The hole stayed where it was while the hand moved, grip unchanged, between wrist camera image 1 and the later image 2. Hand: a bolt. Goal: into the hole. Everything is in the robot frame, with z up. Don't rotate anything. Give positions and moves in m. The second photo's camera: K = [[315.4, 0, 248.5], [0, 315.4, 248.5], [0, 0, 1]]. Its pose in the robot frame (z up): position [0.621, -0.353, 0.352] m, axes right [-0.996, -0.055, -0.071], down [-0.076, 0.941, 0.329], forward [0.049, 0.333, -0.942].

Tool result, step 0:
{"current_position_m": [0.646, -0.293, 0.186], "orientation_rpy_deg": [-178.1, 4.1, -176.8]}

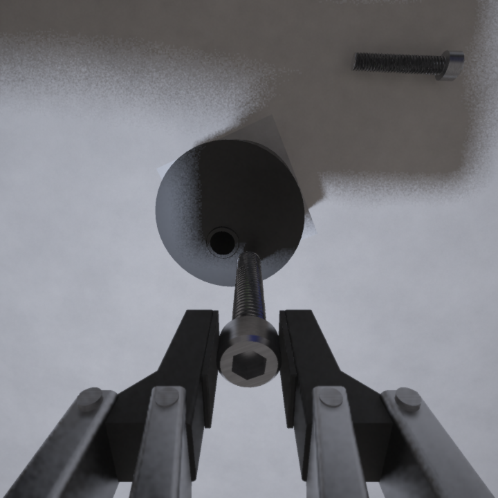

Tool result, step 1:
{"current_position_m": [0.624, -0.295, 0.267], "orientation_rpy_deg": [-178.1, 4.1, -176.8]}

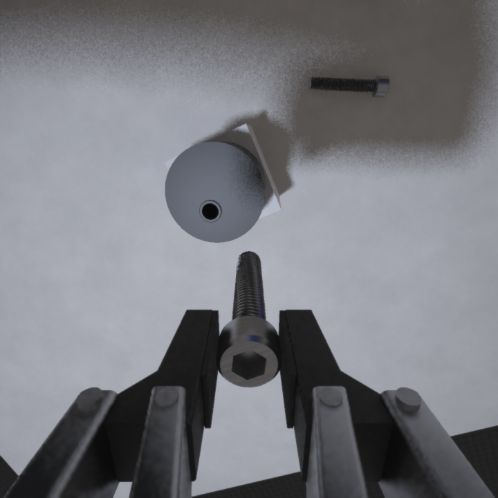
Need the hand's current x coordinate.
0.624 m
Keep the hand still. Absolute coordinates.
[0.624, -0.295, 0.267]
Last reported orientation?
[-178.1, 4.1, -176.8]
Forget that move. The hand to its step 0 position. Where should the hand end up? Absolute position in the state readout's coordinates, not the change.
[0.646, -0.293, 0.186]
